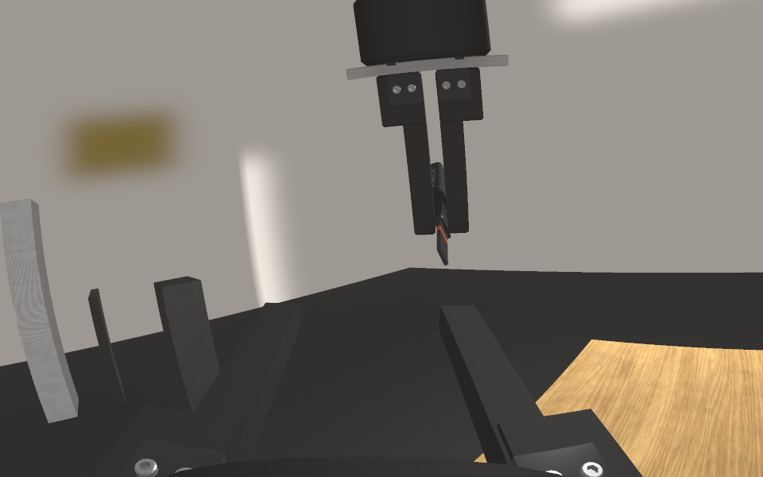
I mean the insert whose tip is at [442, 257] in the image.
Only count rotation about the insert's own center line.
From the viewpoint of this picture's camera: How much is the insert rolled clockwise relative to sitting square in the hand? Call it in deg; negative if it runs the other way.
-15
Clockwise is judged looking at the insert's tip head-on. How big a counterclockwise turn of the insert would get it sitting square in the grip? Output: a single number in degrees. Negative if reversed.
-15
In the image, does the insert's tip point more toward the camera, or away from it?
Toward
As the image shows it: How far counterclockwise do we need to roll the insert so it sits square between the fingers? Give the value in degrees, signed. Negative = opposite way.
-15
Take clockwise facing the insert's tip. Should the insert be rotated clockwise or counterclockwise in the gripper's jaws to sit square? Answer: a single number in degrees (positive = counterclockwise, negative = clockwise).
-15
